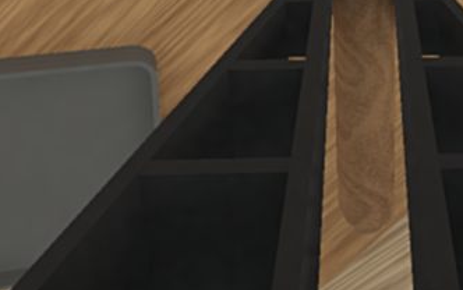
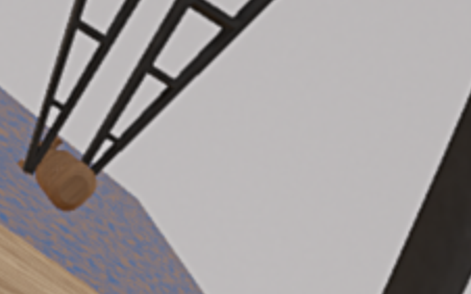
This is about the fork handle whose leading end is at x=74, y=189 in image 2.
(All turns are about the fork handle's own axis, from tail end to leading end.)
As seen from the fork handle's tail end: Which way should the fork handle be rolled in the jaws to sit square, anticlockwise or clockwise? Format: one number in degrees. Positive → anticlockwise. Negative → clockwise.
-17
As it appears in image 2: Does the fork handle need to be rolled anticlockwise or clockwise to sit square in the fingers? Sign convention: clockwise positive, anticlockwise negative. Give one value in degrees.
-17
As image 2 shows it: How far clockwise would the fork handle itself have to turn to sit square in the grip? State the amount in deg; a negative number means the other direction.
-17
